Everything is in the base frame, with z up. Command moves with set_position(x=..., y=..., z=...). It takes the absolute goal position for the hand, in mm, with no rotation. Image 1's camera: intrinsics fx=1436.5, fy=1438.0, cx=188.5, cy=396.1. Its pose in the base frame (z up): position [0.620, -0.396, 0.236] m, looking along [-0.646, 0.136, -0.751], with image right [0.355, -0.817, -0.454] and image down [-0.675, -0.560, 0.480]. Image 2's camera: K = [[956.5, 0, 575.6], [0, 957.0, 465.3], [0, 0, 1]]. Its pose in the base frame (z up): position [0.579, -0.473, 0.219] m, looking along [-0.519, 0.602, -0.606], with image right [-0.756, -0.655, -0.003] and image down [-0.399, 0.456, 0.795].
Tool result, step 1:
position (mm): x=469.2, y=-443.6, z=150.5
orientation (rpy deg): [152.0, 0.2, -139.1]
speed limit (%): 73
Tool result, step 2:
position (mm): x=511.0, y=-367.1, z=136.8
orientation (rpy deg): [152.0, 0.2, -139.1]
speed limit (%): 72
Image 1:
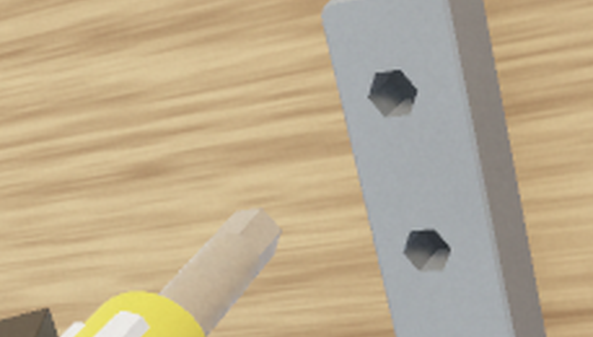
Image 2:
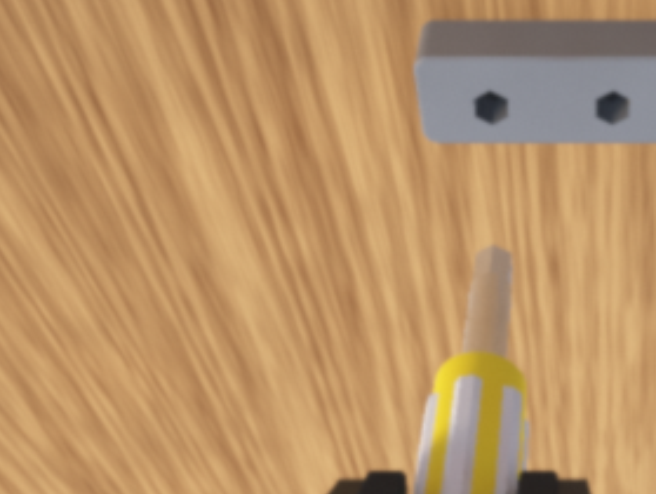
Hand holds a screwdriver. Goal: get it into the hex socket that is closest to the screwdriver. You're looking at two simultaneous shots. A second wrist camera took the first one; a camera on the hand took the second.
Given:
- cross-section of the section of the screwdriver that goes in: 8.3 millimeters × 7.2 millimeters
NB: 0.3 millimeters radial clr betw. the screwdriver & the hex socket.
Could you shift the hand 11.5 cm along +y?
set_position(x=511.0, y=-252.1, z=136.8)
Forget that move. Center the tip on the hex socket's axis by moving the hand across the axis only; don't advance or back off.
set_position(x=515.5, y=-367.3, z=136.8)
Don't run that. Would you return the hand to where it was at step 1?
set_position(x=469.2, y=-443.6, z=150.5)
